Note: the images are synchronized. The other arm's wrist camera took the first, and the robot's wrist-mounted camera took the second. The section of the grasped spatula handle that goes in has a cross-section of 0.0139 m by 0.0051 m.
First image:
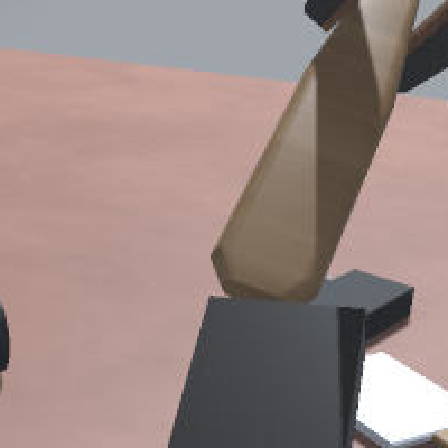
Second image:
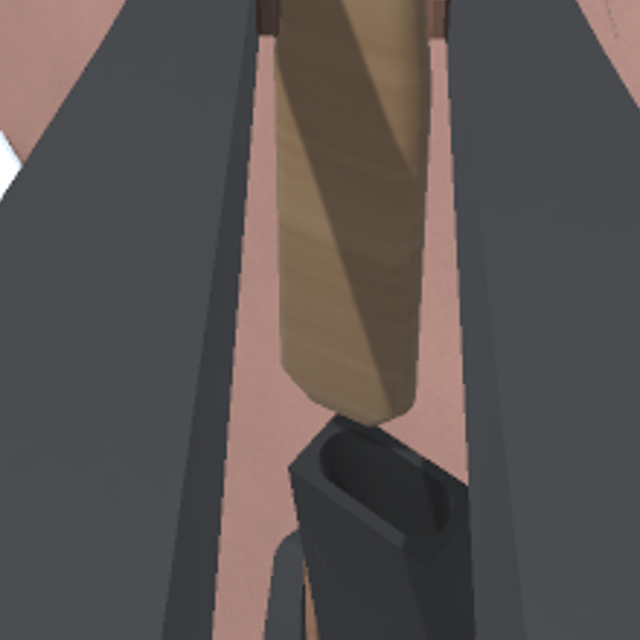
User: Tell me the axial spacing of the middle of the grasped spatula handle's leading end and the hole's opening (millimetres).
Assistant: 6.1 mm
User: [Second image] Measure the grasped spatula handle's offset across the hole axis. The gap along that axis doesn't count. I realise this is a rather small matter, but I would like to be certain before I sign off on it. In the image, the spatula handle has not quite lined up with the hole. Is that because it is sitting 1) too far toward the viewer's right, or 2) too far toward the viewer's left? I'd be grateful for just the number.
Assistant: 2
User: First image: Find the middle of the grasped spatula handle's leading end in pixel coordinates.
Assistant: [254, 297]
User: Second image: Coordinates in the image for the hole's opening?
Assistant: [384, 481]
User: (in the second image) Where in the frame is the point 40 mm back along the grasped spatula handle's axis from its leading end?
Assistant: [351, 102]
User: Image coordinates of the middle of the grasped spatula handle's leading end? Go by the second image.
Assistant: [347, 401]
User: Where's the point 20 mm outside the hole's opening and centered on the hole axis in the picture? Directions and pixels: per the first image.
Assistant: [311, 214]
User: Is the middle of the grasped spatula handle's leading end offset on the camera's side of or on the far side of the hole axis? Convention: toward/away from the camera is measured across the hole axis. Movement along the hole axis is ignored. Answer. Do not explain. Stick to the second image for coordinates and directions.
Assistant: Far side
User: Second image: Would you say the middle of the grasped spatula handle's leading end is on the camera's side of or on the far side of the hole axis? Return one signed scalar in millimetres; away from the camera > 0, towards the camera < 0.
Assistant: +4.7
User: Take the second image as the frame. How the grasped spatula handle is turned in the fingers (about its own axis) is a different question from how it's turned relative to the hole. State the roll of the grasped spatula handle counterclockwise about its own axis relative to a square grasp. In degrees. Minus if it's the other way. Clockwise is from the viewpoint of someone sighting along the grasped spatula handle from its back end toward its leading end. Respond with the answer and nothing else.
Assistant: -25
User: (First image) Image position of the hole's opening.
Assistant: [288, 329]
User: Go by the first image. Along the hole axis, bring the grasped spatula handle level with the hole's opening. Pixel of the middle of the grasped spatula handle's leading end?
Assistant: [245, 333]
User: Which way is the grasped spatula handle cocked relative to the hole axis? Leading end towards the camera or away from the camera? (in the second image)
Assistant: Away
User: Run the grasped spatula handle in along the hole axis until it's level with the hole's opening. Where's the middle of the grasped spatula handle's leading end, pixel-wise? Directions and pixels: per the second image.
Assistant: [353, 443]
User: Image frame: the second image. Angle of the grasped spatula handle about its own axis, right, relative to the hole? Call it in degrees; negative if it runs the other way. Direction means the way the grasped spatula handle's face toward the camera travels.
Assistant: +15
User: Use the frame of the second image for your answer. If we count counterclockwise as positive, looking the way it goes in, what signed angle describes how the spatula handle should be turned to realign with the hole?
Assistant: -15°
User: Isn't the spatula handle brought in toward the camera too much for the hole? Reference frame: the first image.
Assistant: No
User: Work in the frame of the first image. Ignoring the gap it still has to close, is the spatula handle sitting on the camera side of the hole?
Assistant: No
